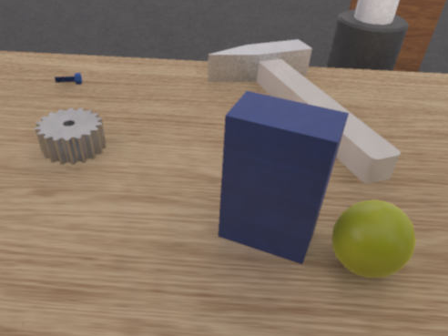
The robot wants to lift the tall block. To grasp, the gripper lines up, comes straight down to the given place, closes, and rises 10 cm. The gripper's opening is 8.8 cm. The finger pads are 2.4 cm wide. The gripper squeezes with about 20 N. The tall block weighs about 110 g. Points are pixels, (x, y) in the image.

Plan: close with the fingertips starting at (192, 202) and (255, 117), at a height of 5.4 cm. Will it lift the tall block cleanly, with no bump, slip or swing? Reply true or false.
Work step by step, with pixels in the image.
Way in: clear.
The fingers overlap it by 2.7 cm from their tips.
Width at the pads: 3.0 cm
Once gripped, the pads press on it head-on.
Weight: about 110 g
Center of mass: (275, 181), 2.3 cm horizontally from the middle of where it's gripped
The pads can hold that.
Answer: true
